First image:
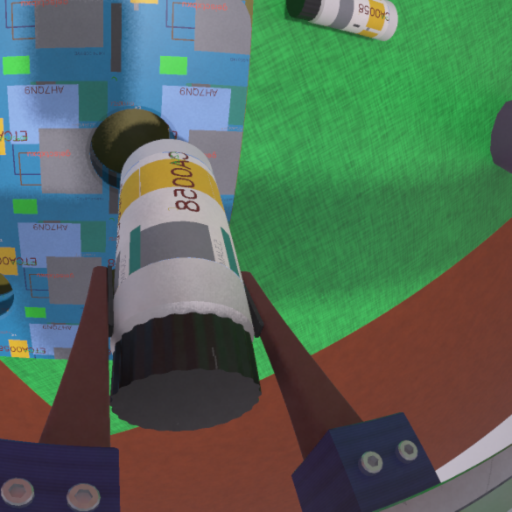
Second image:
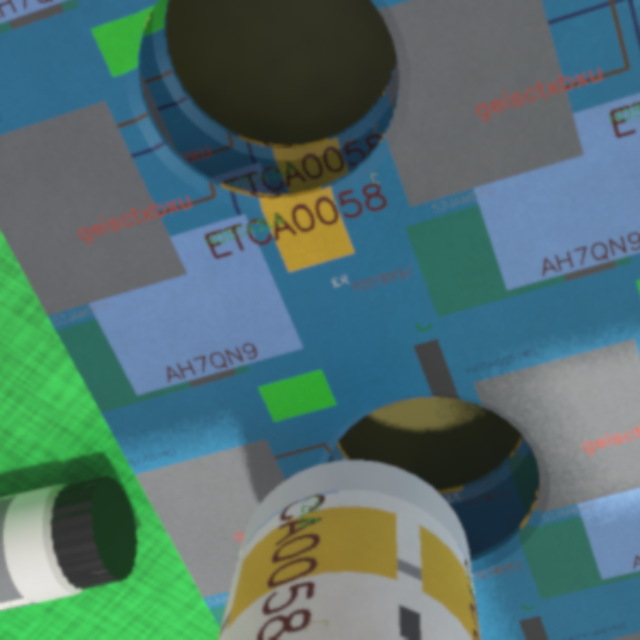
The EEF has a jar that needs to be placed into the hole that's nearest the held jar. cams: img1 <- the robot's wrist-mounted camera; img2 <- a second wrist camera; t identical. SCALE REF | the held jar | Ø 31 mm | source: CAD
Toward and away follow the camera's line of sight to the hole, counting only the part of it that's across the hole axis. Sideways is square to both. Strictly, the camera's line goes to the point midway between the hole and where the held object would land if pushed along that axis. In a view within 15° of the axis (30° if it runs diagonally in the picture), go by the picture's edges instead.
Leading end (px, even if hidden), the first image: (166, 177)
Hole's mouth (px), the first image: (133, 152)
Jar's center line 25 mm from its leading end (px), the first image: (172, 224)
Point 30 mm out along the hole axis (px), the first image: (141, 184)
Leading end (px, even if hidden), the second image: (355, 556)
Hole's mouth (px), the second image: (432, 490)
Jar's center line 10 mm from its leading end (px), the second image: (353, 598)
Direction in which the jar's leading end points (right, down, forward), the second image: [0.00, -0.26, 0.96]
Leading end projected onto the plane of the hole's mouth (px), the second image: (358, 488)
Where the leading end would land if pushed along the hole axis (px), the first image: (160, 162)

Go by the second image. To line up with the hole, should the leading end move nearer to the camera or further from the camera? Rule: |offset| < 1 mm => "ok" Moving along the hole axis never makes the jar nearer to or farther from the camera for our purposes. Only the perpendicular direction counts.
ok

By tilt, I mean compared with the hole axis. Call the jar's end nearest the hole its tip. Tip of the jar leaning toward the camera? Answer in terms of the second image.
No

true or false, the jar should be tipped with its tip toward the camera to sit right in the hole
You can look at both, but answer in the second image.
true

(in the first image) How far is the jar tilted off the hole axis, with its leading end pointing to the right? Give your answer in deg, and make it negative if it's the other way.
7.5

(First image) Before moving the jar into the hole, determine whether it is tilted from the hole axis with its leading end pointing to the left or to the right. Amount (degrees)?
7.5° right

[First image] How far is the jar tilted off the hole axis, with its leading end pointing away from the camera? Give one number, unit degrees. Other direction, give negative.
-9.0
